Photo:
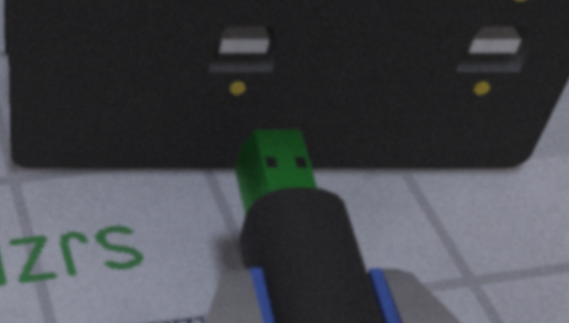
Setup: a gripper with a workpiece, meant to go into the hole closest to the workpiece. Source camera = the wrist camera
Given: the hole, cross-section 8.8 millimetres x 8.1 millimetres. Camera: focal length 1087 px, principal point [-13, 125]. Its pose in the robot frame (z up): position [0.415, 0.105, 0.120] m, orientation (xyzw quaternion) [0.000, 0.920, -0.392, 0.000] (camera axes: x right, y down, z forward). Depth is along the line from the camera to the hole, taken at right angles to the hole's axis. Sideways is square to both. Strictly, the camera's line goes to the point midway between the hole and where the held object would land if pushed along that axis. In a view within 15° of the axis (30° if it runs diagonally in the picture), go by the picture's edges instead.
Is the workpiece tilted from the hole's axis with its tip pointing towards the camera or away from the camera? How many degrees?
0°
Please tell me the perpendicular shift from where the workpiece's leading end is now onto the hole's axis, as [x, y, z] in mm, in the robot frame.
[0.0, 0.0, 0.2]
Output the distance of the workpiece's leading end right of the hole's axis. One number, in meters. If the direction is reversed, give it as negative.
0.000
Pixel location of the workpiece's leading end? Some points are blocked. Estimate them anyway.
[271, 149]
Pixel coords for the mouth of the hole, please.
[245, 49]
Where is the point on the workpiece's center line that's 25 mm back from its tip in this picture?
[315, 314]
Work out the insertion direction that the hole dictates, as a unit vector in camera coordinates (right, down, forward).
[0.00, -0.69, 0.72]
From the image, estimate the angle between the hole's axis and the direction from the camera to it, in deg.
42°
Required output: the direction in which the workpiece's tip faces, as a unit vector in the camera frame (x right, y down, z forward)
[0.00, -0.69, 0.72]
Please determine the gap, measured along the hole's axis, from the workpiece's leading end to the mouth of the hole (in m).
0.019 m
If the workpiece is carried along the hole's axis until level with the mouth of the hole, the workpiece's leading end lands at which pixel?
[245, 51]
